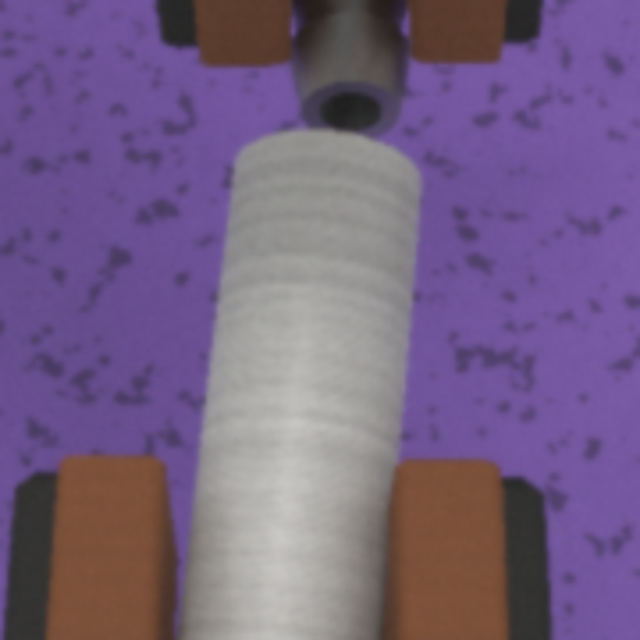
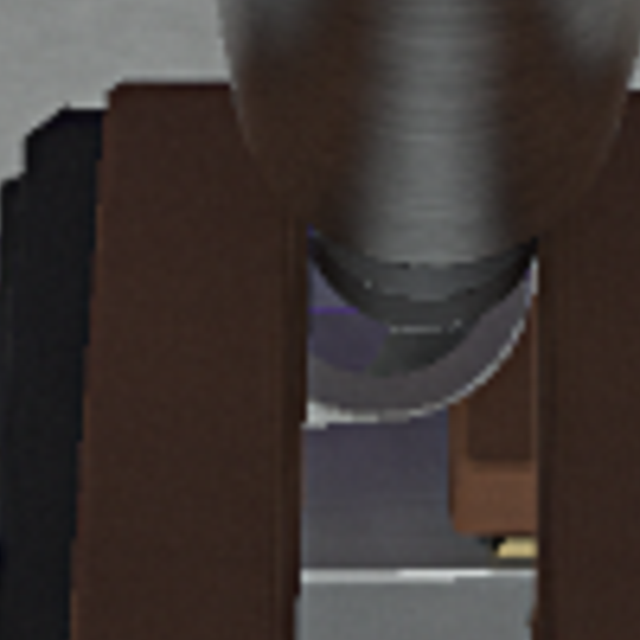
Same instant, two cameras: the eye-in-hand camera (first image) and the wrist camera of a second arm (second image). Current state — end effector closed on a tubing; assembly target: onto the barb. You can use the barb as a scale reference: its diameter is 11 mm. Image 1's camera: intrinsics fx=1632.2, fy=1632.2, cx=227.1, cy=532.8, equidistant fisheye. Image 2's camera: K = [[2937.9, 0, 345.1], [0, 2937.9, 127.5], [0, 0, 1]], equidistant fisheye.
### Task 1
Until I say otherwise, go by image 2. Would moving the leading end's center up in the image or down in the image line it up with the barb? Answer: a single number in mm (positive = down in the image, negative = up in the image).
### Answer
1

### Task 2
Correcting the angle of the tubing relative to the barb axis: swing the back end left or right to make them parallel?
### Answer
right

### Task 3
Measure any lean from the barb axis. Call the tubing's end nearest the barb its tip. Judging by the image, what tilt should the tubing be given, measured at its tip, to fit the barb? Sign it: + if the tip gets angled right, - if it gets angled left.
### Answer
-5°

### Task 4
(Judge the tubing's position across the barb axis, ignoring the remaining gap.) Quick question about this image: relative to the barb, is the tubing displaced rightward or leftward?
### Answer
It's displaced leftward.

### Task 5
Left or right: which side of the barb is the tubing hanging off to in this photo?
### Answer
left

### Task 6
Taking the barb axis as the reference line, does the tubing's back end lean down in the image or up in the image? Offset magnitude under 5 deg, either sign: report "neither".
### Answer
up

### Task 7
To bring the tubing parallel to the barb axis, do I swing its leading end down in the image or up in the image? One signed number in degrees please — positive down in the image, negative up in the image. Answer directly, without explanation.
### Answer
-10
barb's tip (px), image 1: (351, 112)
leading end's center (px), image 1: (328, 171)
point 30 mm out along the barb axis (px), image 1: (355, 423)
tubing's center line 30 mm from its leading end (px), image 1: (292, 517)
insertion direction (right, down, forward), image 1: [0.02, -0.92, 0.39]
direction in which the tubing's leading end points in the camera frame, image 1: [0.11, -0.97, 0.23]
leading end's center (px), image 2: (380, 262)
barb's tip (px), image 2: (421, 245)
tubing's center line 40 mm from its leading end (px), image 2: (322, 299)
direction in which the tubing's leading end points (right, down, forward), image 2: [0.08, -0.10, -0.99]
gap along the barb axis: 6 mm
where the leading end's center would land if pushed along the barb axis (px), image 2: (380, 234)
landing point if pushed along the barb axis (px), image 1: (327, 115)

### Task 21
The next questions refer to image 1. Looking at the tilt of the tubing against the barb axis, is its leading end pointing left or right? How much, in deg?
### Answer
right, 6 deg

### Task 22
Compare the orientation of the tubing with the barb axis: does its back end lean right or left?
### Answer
left

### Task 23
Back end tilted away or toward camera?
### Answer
away
